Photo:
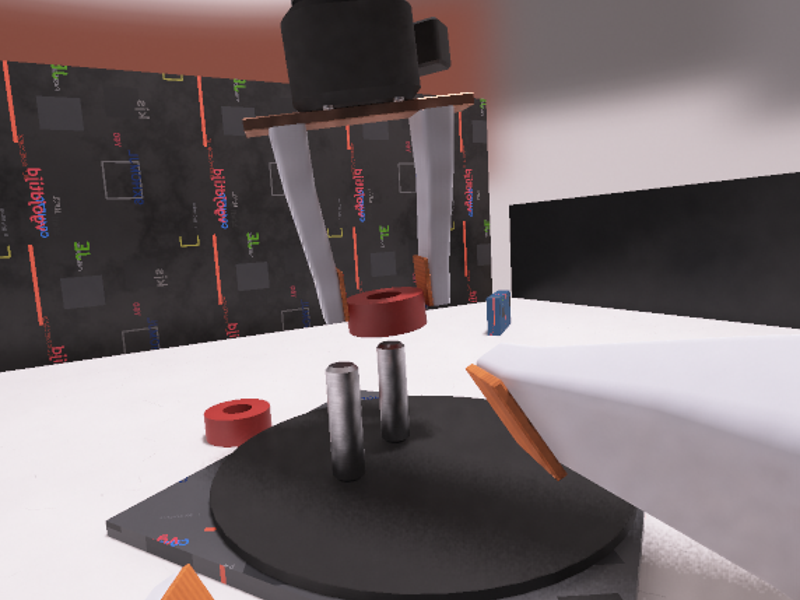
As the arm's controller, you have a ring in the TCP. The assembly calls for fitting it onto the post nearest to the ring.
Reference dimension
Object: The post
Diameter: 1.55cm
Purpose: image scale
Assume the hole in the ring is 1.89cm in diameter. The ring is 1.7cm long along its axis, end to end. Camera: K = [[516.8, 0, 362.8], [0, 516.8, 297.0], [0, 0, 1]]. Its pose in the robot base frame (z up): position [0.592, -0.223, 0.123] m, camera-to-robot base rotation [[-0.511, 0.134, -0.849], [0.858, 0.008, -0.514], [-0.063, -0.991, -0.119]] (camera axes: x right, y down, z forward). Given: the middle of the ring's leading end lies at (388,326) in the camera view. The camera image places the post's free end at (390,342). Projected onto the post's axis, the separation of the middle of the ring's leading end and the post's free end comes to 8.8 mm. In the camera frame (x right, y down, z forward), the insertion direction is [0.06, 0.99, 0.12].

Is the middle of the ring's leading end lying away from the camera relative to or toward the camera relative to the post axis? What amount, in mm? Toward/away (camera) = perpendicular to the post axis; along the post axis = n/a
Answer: Unclear from this view: probably between 11.0 mm toward and 4.0 mm away. I'd look again from closer, or from another side.
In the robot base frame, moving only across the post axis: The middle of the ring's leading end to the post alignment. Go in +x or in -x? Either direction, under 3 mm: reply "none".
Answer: none
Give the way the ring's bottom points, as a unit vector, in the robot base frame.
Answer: [-0.09, 0.04, -1.00]
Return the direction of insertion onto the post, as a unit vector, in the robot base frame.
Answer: [0.00, 0.00, -1.00]
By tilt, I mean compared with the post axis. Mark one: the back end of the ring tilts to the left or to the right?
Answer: left
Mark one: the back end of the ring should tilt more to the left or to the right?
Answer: right
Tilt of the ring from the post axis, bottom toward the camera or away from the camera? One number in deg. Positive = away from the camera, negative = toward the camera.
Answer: +3.6
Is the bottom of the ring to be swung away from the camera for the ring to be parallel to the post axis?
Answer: no
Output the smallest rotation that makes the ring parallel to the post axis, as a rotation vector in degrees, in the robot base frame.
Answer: [-2, -5, 0]
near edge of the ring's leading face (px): (388,336)
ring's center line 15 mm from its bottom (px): (384,299)
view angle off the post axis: 78.0°
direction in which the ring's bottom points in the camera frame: [0.14, 0.97, 0.18]
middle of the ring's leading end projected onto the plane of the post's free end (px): (388,342)
